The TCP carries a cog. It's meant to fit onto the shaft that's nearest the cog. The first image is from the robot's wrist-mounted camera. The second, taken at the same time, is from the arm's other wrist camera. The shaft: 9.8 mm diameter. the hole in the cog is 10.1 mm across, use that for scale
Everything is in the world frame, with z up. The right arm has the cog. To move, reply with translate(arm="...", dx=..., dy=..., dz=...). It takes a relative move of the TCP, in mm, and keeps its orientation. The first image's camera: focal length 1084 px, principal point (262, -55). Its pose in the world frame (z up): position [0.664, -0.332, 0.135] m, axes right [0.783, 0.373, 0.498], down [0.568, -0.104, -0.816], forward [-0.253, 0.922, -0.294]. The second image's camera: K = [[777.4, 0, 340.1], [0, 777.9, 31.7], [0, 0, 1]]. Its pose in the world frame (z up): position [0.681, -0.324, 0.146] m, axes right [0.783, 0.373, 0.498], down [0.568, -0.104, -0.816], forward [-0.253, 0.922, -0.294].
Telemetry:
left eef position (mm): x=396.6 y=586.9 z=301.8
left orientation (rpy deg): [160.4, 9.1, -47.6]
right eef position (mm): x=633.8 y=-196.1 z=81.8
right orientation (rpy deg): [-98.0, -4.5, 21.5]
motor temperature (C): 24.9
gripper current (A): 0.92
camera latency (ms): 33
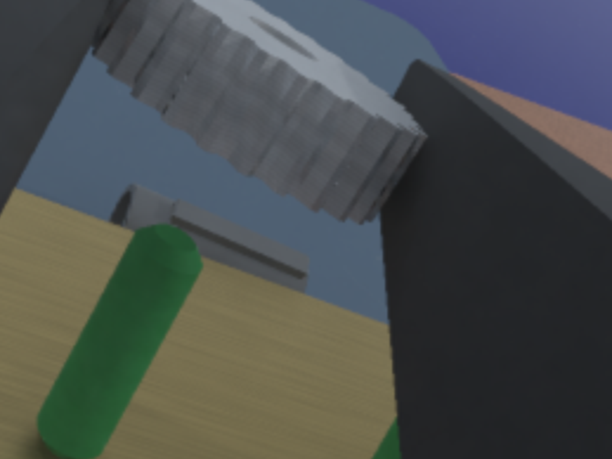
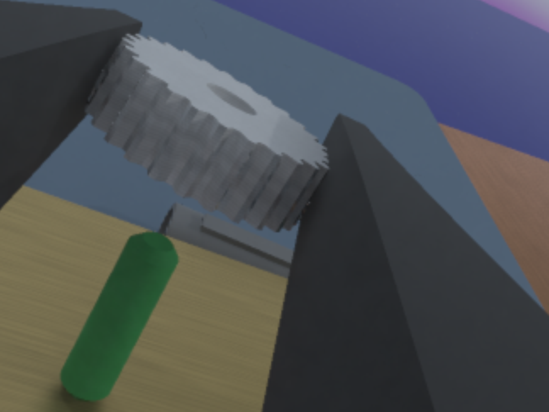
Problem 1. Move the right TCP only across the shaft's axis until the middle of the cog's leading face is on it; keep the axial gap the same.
translate(arm="right", dx=0.4, dy=1.9, dz=-0.2)
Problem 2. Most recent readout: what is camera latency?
33 ms
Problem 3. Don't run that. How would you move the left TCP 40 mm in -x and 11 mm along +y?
translate(arm="left", dx=-40.0, dy=11.0, dz=0.0)
